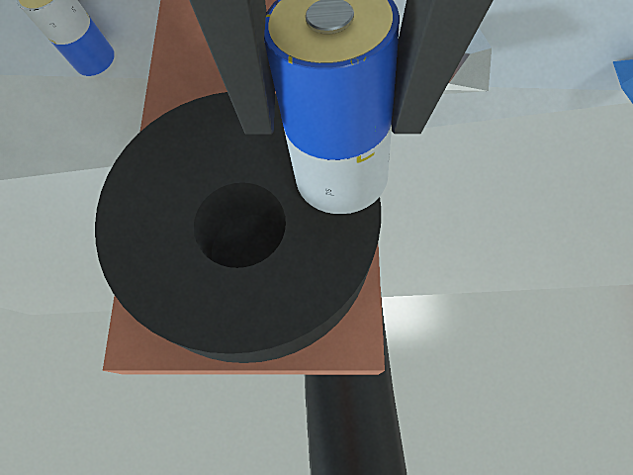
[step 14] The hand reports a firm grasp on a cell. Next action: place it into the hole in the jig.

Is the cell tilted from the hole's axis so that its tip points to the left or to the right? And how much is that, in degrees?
right, 4 degrees
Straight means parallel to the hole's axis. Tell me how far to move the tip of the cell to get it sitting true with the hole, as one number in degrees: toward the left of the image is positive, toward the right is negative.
4°
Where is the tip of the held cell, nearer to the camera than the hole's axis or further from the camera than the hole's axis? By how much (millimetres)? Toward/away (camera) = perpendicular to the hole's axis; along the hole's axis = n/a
further, 7.2 mm
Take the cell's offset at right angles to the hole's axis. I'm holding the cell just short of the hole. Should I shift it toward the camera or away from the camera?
I should shift it toward the camera.
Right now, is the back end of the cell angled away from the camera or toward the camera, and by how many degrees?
Away from the camera, 8 degrees
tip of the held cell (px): (341, 175)
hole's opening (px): (239, 223)
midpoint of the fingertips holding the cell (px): (332, 109)
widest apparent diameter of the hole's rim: 93 px
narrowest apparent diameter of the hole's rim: 84 px
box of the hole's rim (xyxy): [193, 183, 285, 267]
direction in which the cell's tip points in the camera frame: [0.09, 0.47, 0.88]
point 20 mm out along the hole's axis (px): (227, 193)
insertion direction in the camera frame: [0.00, 0.35, 0.94]
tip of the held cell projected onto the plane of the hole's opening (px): (340, 189)
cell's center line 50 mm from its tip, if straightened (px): (355, 44)
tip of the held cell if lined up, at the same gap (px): (234, 211)
